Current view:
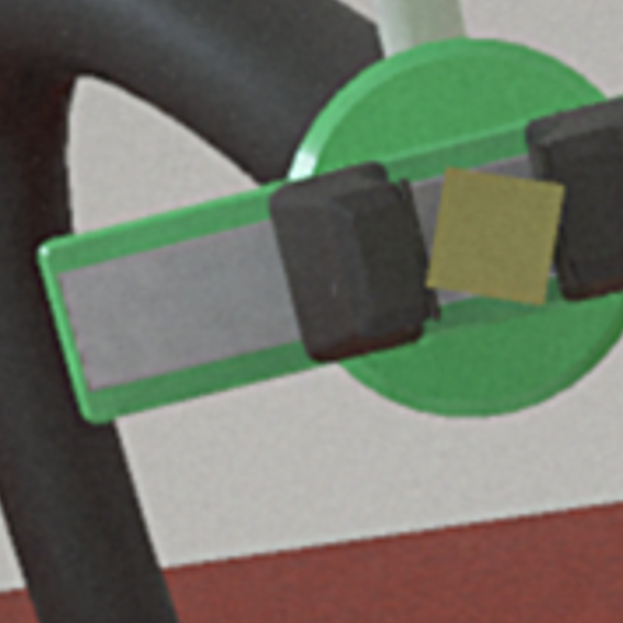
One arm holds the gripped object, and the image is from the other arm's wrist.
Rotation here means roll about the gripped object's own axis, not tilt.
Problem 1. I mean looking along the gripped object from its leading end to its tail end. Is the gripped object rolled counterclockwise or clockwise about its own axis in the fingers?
clockwise
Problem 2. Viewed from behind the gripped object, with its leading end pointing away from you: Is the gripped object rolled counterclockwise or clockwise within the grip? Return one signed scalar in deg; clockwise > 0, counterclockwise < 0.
-23
